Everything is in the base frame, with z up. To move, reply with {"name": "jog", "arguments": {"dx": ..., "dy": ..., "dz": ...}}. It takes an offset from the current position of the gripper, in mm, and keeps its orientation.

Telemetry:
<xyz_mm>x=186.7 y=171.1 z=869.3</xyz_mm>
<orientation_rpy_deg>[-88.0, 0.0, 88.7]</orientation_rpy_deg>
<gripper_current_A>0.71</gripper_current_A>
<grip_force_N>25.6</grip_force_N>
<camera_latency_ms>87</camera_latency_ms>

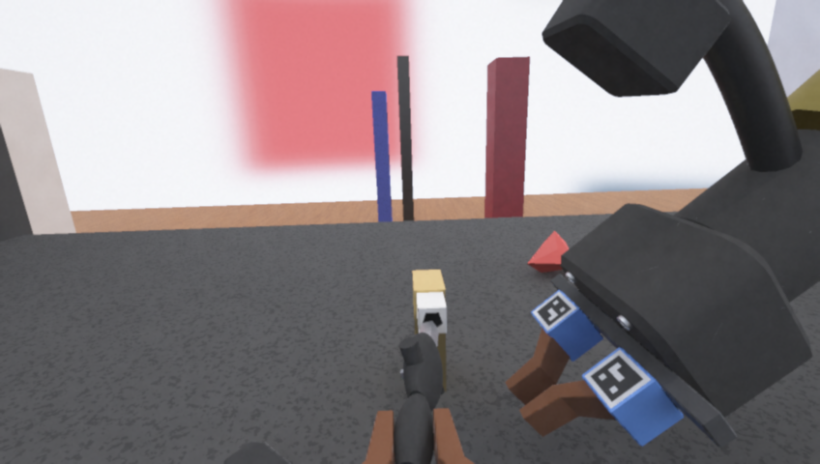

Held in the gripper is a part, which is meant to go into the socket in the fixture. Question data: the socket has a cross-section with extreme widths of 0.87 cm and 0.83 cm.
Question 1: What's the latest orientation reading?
[-88.0, 0.0, 88.7]
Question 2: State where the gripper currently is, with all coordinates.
x=186.7 y=171.1 z=869.3
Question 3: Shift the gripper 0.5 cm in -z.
{"name": "jog", "arguments": {"dx": 0.0, "dy": 0.0, "dz": -5.0}}
